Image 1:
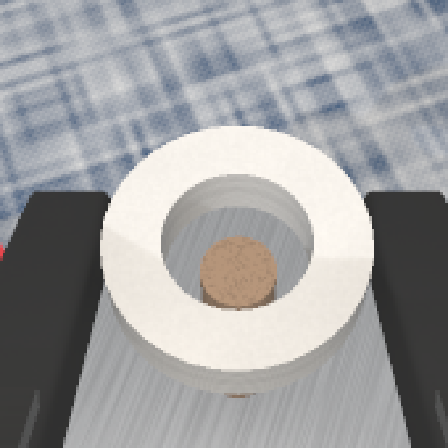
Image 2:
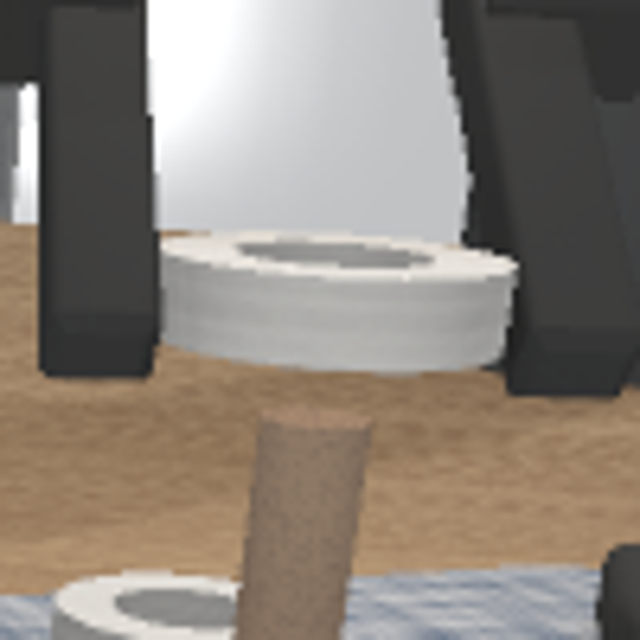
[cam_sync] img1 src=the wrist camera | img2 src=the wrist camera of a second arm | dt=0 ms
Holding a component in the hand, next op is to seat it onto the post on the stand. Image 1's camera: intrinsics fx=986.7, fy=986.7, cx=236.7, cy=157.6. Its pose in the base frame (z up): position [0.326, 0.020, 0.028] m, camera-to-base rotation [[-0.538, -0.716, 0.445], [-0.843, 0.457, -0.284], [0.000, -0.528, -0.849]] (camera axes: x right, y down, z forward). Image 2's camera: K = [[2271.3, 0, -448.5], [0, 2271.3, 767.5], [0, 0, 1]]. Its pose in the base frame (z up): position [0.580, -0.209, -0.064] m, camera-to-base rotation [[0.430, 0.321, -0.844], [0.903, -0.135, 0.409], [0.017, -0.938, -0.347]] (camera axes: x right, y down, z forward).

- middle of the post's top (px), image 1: (238, 270)
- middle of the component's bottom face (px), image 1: (237, 269)
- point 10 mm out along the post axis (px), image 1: (238, 242)
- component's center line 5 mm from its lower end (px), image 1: (237, 254)
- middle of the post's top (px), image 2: (316, 418)
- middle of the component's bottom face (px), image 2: (321, 341)
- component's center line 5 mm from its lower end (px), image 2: (327, 298)
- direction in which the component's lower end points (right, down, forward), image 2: [-0.02, 0.94, 0.35]
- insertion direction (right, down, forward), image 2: [-0.02, 0.94, 0.35]
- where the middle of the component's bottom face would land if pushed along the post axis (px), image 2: (311, 411)
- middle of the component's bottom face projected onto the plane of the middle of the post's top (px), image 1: (237, 291)
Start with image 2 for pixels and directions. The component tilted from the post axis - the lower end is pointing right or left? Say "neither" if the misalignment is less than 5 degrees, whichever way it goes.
neither
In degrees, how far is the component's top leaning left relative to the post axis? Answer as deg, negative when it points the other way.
0
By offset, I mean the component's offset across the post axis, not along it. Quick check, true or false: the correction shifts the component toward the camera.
True
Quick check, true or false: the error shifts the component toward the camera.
False
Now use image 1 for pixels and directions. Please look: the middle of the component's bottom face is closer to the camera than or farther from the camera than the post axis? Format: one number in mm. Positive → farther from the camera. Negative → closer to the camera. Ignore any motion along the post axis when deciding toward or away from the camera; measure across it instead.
-4
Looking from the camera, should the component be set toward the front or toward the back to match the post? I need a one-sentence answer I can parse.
It should be set toward the back.
